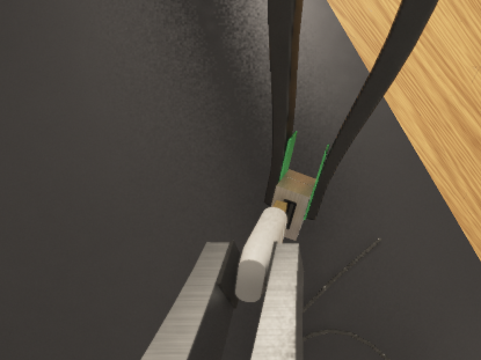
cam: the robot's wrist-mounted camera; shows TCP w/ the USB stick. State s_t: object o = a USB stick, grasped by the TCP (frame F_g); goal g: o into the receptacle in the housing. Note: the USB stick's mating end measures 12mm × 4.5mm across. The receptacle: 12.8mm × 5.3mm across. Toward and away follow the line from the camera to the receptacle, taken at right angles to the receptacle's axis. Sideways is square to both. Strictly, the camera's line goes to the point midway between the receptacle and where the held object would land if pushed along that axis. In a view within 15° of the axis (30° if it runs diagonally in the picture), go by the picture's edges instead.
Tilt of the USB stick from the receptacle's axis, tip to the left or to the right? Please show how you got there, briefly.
Tip at [279, 214]
30 mm back along its center line: [259, 259]
If it were straight, that would be at [255, 254]
The difference has a component of 5.7 px to the right
At about 3.45 px/mm, that's 5.7 / 3.45 = 1.7 mm
Its tail end leans asin(1.7 / 30) = 3° that way, so its tip points to the left
So: left

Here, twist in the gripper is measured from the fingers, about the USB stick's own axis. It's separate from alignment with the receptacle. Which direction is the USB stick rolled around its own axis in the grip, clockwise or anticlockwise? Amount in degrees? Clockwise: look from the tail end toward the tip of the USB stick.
clockwise, 16°

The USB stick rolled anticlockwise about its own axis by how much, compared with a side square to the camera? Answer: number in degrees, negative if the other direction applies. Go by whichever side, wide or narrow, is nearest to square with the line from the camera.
10

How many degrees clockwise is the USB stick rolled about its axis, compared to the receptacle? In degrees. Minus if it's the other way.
-3
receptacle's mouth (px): [286, 214]
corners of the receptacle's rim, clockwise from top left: [283, 198], [297, 202], [289, 230], [276, 225]
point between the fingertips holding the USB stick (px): [259, 255]
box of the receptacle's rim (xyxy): [276, 198, 297, 230]
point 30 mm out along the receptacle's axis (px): [266, 253]
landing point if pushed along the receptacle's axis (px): [280, 212]
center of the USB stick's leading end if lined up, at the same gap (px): [285, 216]
